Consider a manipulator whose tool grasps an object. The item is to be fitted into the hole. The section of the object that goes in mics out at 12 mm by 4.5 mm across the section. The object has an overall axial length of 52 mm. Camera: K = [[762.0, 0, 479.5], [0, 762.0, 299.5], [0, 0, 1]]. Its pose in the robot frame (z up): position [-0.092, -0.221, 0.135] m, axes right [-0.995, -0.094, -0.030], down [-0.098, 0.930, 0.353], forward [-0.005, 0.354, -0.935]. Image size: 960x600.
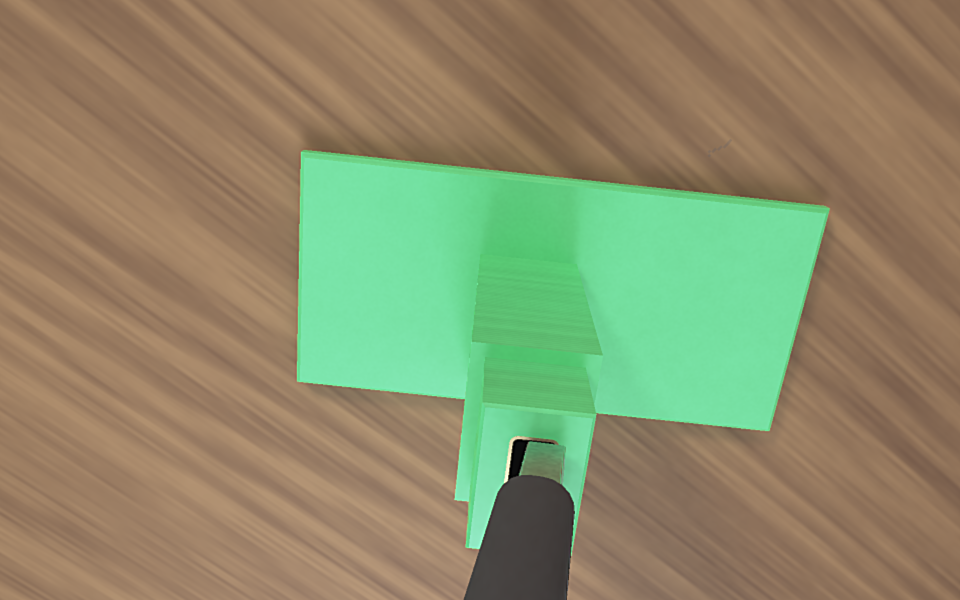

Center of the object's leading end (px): (543, 488)
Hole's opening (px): (528, 485)
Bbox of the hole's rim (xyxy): [501, 438, 556, 530]
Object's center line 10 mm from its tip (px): (534, 534)
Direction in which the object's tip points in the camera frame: [0.18, -0.26, 0.95]
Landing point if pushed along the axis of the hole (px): (542, 479)
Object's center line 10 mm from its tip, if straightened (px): (548, 542)
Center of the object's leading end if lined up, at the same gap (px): (528, 494)

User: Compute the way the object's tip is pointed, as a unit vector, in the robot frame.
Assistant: [-0.16, 0.08, -0.98]

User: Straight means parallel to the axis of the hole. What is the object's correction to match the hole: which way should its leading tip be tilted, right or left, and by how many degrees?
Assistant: Left, 8 degrees

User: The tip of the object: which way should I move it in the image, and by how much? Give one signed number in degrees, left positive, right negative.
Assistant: 8°

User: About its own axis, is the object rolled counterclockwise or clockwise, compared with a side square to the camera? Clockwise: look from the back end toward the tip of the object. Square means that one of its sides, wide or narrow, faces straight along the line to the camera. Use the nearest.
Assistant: Counterclockwise

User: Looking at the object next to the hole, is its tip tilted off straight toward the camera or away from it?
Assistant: Its tip is tilted off away from the camera.

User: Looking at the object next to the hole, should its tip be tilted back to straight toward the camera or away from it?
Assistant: Its tip should be tilted back toward the camera.

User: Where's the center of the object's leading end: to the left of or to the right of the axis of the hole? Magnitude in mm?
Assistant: 2 mm right

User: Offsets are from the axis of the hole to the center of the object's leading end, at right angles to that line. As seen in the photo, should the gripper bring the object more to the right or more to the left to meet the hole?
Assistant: It should bring it more to the left.

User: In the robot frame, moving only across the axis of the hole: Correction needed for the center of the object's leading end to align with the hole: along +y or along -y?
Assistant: +y

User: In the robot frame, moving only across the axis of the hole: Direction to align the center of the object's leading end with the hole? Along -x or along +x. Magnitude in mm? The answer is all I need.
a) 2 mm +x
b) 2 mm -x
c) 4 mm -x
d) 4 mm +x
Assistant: a

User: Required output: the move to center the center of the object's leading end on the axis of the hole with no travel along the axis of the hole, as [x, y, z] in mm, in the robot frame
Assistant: [1.6, 1.1, 0.0]

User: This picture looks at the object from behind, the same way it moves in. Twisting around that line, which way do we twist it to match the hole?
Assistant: Clockwise.

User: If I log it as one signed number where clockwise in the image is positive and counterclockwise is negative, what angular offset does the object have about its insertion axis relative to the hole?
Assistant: -4°
